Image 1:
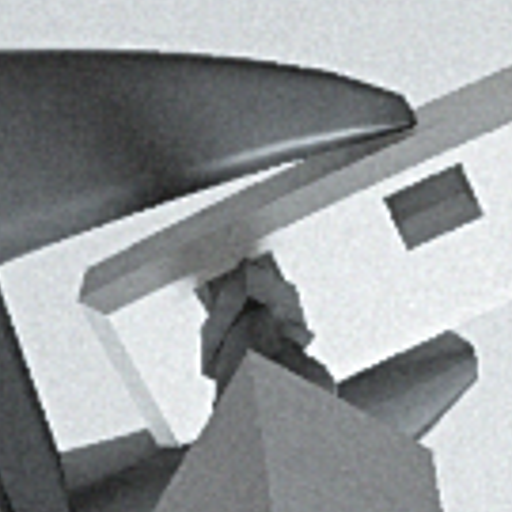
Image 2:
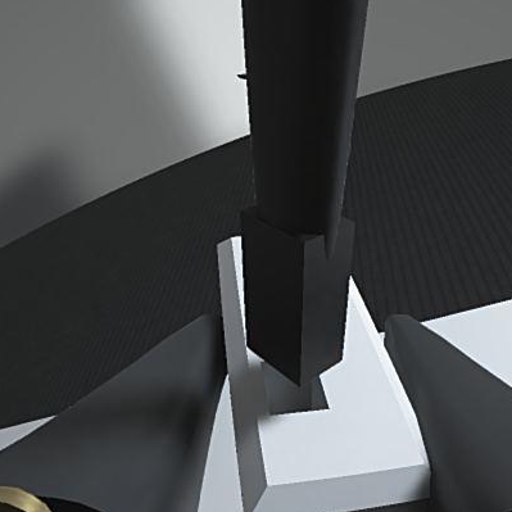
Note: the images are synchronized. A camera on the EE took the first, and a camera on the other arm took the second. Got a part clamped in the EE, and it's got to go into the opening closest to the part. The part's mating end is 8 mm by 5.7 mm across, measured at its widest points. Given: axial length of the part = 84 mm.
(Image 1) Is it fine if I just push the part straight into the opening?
No. Twist the part 33° clockwise, as seen from its tail end. Then guide it straight in.
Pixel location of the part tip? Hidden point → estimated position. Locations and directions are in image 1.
(247, 305)
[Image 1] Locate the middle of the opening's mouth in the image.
(245, 295)
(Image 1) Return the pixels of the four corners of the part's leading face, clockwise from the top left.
(243, 257), (293, 285), (252, 352), (202, 326)
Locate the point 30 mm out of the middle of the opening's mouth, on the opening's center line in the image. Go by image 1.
(258, 391)
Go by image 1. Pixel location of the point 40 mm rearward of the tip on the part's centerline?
(268, 452)
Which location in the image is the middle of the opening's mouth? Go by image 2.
(293, 384)
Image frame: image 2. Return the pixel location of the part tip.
(293, 355)
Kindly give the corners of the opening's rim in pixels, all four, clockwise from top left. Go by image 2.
(260, 361), (313, 356), (329, 409), (270, 415)
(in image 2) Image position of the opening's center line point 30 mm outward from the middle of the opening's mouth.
(299, 88)
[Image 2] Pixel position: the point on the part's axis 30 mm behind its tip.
(300, 39)
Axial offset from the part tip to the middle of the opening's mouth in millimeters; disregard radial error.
3.8 mm
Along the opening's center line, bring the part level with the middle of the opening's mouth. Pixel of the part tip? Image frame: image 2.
(293, 383)
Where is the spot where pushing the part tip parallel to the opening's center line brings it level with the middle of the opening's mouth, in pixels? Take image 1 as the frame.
(246, 295)
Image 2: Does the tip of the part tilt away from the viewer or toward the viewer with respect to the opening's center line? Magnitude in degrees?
0°
